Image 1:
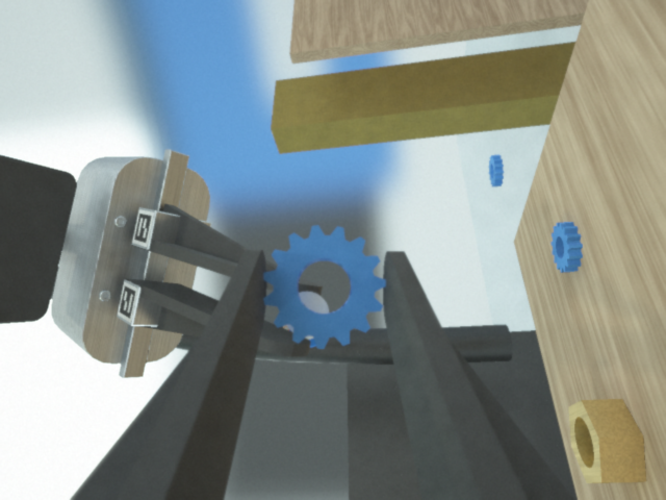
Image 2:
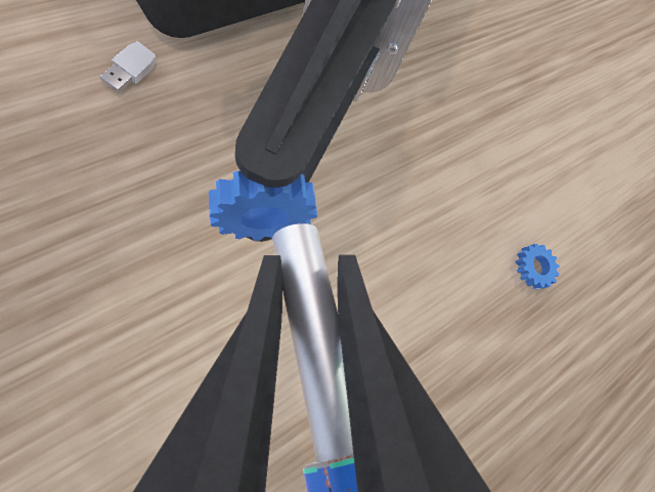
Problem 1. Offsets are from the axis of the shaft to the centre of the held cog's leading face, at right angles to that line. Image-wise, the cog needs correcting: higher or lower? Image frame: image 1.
Lower
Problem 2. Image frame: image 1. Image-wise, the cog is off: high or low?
High
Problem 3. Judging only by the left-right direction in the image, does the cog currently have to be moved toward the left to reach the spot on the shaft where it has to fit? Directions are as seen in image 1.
Yes
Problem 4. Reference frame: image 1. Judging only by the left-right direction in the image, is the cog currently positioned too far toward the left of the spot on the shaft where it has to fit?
No
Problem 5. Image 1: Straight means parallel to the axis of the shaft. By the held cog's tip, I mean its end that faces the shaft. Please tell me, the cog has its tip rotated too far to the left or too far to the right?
Too far to the right.
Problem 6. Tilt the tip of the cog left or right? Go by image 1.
Left
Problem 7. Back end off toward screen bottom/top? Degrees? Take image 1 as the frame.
Toward screen bottom, 5°
